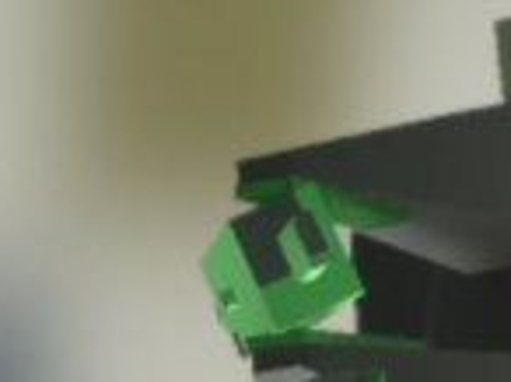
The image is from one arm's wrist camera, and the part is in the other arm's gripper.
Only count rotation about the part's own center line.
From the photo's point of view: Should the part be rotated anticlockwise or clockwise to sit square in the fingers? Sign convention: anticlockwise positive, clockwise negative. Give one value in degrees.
-20

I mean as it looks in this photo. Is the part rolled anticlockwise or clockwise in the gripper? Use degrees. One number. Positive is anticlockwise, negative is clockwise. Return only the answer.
20

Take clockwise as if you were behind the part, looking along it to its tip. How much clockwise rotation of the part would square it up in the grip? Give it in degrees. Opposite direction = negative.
-20

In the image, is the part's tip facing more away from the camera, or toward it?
toward
